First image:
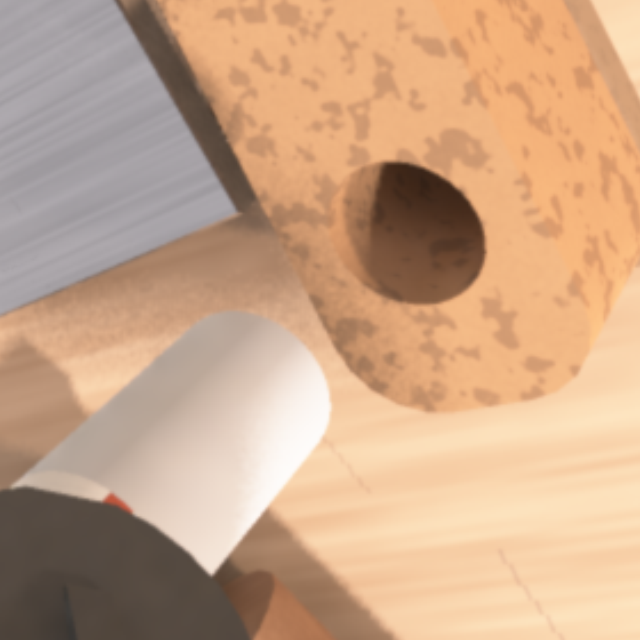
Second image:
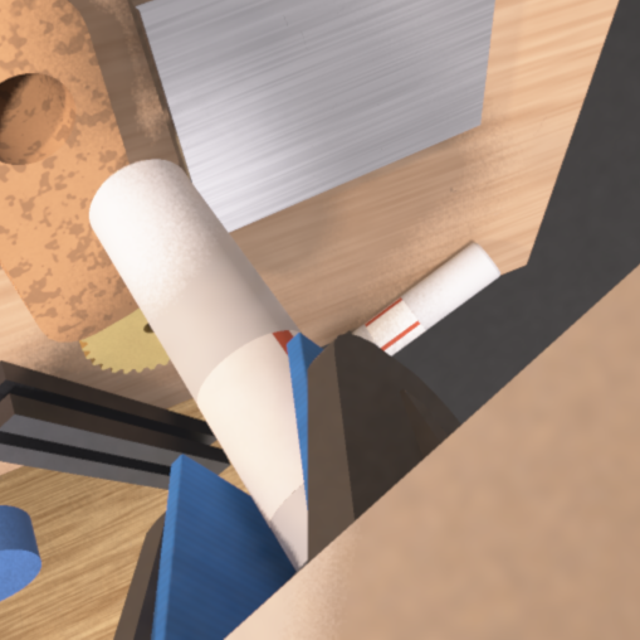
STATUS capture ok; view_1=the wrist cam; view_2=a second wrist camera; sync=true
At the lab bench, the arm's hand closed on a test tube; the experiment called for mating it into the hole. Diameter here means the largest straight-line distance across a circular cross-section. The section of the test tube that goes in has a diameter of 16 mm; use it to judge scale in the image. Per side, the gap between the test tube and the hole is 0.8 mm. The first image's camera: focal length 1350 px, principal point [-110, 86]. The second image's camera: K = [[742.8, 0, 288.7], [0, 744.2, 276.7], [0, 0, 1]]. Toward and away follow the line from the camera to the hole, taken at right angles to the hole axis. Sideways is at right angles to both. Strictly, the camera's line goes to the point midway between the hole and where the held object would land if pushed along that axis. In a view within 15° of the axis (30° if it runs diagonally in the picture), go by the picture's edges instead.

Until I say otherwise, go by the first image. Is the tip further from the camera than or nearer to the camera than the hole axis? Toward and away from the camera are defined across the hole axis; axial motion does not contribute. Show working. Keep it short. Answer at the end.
The first image: tip at [253, 383], hole at [404, 233]
The second image: tip at [137, 198], hole at [27, 120]
Let g be the gap along the axis, d the offset away from the first image's camera, and s the offset to the right in the first image
s ≈ -1.7 mm
In the first image it looks 20.6 mm out along the axis: 0.53 g + 0.85 d + 0.01 s = 20.6
In the second image it looks 17.9 mm out along the axis: 0.6 g - 0.24 d - 0.77 s = 17.9
Solving: g = 29.9 mm, d = 5.6 mm
Answer: further
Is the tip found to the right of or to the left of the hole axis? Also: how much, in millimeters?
1.7 mm left
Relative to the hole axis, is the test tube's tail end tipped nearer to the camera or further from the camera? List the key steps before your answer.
If it were straight, the test tube would be seen about 41° from end-on
It's seen about 35° from end-on
Its tail end leans 41 - 35 = 6° nearer to the camera, so its tip points further from the camera
Answer: nearer
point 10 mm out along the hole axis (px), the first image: [371, 272]
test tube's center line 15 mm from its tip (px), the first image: [188, 451]
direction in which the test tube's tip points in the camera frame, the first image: [0.60, -0.25, 0.76]
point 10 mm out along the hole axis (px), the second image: [51, 151]
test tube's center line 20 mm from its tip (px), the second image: [199, 291]
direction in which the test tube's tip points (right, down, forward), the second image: [-0.52, -0.69, 0.50]
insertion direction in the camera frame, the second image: [-0.58, -0.61, 0.53]
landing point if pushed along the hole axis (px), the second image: [54, 101]
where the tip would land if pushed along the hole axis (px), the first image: [365, 255]
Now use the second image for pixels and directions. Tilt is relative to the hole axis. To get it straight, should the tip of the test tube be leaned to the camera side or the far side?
Lean it 3° to the far side.
